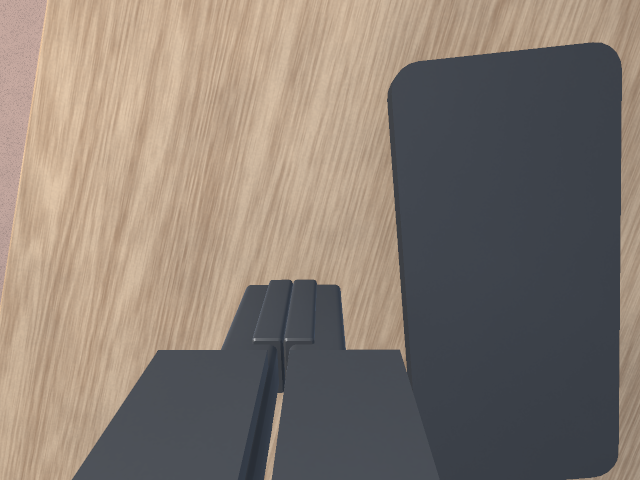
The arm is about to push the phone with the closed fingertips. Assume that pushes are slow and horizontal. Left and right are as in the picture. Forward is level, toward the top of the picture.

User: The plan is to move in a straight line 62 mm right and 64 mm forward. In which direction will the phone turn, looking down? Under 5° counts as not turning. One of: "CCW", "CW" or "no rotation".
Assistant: CW

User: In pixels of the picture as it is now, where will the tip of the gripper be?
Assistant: [500, 95]

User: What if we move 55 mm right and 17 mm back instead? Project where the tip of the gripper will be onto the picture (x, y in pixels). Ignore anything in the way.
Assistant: [460, 353]
